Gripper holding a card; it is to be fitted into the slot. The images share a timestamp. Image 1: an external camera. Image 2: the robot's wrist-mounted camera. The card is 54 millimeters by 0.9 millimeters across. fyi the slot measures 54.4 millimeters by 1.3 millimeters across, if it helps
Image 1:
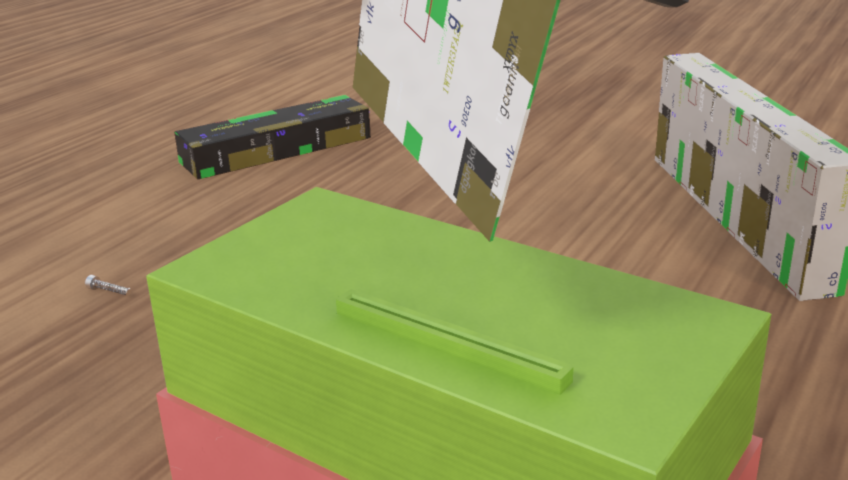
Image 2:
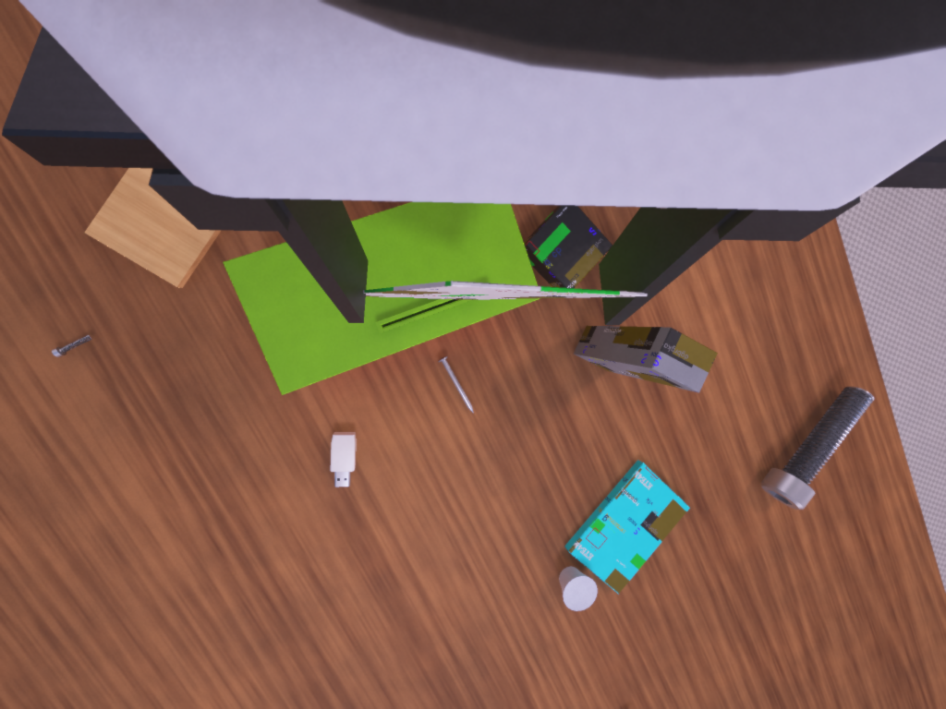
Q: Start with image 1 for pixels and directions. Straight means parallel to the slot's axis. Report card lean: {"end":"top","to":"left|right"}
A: {"end":"top","to":"right"}
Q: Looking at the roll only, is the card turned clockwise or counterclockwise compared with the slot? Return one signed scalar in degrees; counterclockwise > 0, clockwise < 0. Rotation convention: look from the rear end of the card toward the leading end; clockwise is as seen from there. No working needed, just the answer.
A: -20.4
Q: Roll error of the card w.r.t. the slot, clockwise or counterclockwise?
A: Clockwise
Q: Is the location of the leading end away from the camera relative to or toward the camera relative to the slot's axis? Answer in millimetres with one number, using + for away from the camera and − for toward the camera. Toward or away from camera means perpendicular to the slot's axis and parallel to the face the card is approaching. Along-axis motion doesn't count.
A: 12.6
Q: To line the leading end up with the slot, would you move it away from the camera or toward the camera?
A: Toward
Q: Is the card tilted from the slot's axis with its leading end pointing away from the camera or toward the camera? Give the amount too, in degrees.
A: Away, 18.8°
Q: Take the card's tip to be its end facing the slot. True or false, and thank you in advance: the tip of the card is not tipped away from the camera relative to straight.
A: False
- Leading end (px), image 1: [417, 159]
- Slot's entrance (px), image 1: [447, 330]
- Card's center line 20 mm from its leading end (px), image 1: [431, 83]
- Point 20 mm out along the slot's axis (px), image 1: [445, 248]
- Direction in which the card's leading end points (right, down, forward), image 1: [-0.15, 0.69, 0.70]
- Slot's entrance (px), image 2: [435, 307]
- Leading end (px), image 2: [408, 296]
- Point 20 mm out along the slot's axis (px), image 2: [439, 305]
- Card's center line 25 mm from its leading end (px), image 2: [436, 295]
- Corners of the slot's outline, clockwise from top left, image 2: [383, 324], [483, 288], [484, 290], [384, 326]
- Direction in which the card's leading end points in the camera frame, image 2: [-0.52, -0.11, 0.85]
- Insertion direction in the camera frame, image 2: [-0.18, -0.08, 0.98]
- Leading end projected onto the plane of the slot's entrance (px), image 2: [407, 301]
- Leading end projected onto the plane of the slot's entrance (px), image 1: [422, 301]
